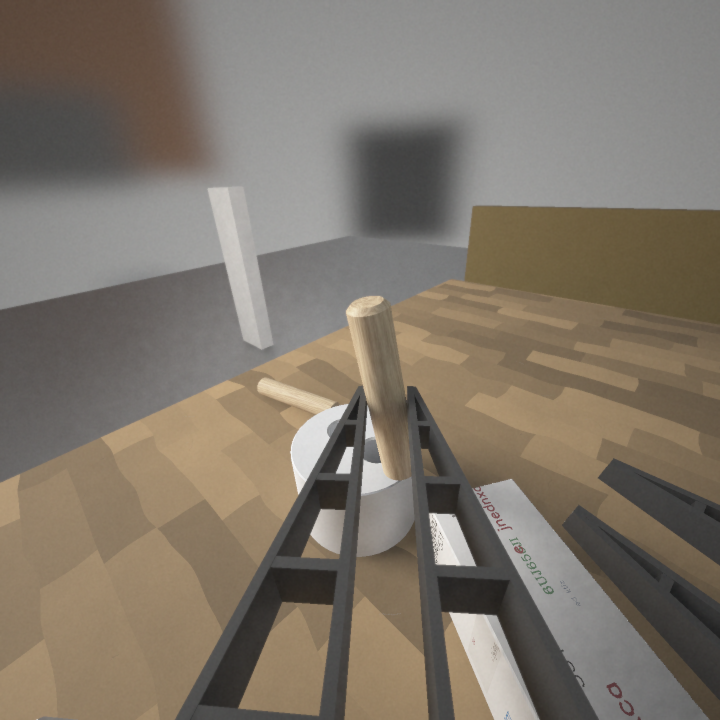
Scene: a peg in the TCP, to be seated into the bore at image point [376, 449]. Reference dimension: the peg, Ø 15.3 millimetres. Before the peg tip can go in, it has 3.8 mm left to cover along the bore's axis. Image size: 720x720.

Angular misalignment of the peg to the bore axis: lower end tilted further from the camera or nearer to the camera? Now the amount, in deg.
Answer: further, 1°
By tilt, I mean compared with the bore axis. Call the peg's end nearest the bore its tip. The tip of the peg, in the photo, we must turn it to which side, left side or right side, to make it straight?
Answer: left
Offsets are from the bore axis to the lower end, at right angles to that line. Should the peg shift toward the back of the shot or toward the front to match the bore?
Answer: Toward the back
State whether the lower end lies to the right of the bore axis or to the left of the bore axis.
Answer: right
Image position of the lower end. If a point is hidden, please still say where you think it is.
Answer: (400, 469)
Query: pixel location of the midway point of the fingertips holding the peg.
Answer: (387, 394)
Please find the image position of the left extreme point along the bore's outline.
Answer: (360, 449)
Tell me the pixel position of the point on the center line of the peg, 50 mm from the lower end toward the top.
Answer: (381, 377)
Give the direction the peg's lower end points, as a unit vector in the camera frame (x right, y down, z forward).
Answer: [0.20, 0.86, 0.48]
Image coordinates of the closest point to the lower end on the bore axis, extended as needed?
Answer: (376, 443)
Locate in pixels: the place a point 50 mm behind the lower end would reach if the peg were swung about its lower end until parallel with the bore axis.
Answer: (402, 375)
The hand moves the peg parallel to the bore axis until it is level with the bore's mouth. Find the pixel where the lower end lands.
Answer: (400, 475)
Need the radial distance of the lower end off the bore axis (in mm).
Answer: 19.7 mm
